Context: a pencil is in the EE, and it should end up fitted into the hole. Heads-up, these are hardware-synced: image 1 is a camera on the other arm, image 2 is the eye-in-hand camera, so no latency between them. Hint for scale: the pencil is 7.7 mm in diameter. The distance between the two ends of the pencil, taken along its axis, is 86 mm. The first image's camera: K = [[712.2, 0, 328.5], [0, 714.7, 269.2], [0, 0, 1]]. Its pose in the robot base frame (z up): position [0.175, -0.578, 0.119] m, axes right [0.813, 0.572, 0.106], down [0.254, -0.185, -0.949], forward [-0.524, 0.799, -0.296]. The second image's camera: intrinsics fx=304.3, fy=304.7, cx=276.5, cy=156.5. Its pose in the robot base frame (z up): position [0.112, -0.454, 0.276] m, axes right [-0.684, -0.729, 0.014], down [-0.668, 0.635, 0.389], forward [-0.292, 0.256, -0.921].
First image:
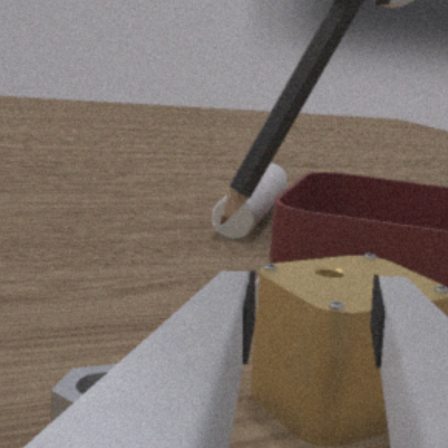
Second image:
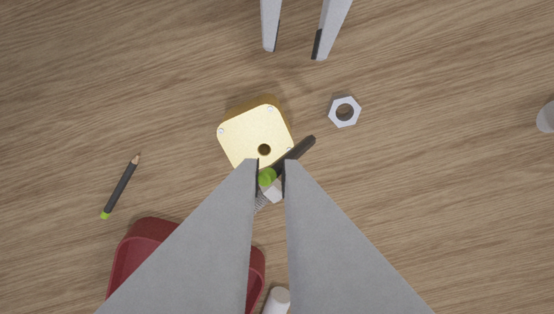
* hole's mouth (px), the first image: (329, 272)
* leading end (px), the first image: (221, 224)
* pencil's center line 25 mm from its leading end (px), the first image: (263, 149)
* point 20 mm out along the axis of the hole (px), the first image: (336, 213)
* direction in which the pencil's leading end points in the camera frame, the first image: [-0.52, 0.83, 0.22]
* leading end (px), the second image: (316, 135)
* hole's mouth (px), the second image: (264, 149)
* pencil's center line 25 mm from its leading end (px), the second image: (304, 145)
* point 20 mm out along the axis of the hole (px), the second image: (263, 159)
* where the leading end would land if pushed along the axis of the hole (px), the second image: (312, 127)
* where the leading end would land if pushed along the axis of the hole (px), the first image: (217, 286)

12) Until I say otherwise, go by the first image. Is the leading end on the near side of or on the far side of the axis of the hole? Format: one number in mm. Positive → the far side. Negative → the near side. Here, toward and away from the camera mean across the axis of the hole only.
-24.4

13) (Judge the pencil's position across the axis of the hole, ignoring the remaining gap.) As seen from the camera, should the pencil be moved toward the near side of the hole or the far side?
far

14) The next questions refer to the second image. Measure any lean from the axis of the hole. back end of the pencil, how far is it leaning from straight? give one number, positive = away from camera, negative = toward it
-7°

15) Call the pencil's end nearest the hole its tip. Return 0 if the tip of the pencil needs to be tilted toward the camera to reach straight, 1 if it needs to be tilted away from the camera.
0
